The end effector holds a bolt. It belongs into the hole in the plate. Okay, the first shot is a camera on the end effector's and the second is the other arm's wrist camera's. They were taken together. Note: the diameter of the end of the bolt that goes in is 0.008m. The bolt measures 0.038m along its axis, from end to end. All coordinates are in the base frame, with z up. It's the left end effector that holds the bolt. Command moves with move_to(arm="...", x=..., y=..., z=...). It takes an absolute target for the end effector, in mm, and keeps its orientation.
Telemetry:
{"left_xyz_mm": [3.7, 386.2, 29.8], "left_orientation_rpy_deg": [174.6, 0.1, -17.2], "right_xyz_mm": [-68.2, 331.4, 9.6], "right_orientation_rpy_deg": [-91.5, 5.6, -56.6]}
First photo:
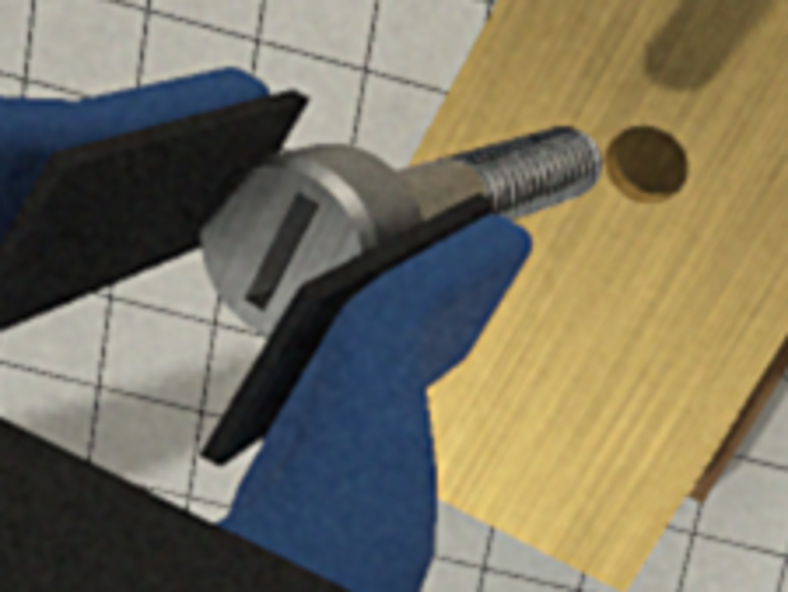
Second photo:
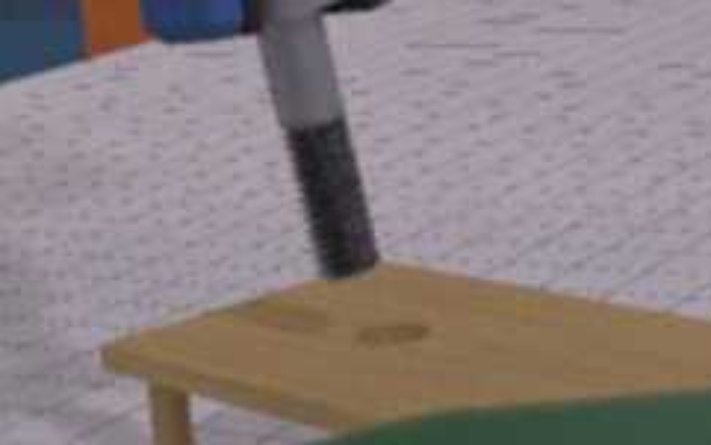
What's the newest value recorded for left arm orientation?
[174.6, 0.1, -17.2]
